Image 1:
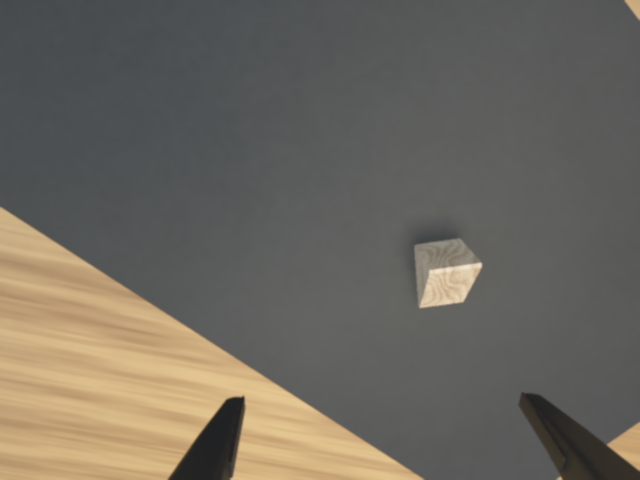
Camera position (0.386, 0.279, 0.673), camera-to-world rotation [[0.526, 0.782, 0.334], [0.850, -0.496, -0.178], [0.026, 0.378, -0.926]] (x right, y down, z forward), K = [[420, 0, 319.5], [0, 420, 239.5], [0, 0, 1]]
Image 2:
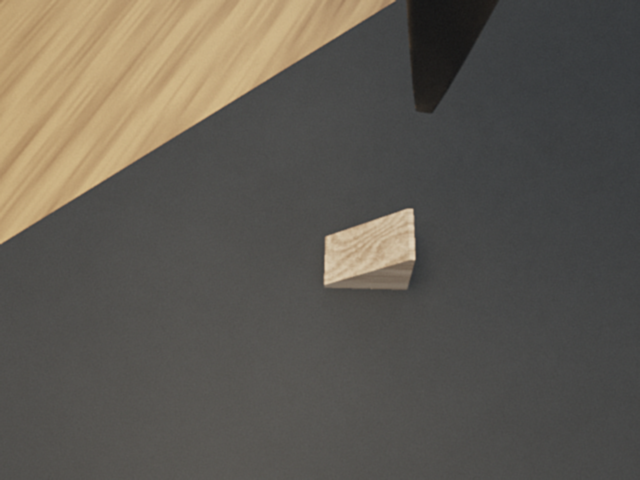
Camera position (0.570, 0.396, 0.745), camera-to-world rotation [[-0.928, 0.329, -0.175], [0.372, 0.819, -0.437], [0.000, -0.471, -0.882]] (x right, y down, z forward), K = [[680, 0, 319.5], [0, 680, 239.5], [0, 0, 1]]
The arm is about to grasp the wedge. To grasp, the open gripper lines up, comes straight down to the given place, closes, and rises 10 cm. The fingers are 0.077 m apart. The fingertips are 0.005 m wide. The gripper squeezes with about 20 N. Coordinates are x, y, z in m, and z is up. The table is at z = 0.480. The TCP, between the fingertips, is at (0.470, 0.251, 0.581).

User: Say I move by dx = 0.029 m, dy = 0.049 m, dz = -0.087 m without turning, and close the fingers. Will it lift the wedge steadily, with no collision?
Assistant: Yes.
